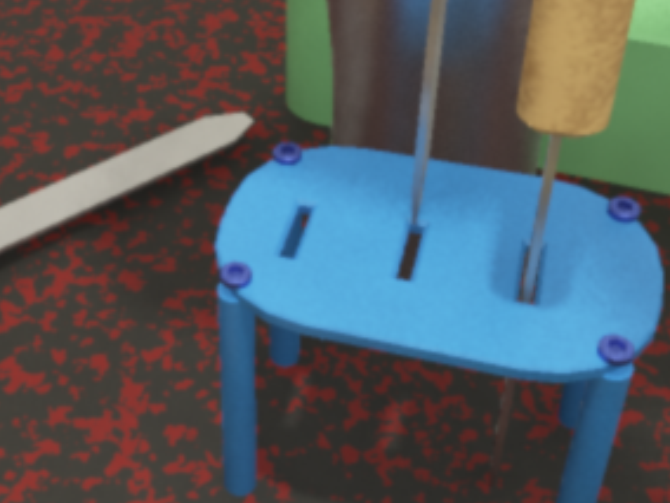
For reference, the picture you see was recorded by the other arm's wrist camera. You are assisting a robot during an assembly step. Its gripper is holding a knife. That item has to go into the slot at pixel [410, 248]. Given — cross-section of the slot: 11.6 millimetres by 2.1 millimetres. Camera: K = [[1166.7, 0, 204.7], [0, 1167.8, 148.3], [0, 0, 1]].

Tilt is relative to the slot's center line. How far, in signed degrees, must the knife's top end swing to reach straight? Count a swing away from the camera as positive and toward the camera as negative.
-2°
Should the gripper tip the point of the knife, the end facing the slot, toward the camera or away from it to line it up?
Away from it
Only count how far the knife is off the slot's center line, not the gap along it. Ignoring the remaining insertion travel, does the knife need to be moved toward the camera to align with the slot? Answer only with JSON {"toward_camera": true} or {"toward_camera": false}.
{"toward_camera": true}
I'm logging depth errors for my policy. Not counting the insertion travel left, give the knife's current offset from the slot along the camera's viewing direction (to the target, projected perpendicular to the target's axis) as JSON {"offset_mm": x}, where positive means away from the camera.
{"offset_mm": 6.5}
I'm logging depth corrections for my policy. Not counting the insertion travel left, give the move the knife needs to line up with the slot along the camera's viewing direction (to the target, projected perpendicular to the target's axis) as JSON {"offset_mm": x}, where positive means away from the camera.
{"offset_mm": -6.5}
